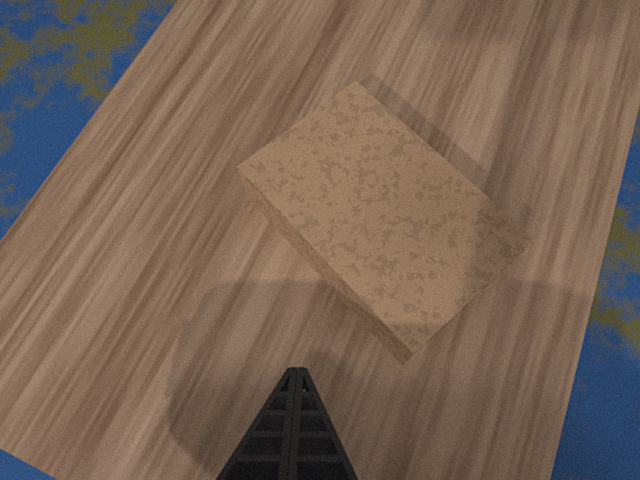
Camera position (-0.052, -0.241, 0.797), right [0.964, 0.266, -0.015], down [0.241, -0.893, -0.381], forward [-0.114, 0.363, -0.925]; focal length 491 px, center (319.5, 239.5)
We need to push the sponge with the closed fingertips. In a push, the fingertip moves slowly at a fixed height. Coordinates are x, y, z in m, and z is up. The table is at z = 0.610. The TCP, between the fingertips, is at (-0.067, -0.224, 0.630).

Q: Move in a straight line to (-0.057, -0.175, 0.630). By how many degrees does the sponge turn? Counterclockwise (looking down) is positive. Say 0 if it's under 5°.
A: 0

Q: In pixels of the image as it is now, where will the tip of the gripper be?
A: (360, 247)

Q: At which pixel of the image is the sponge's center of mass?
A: (377, 216)
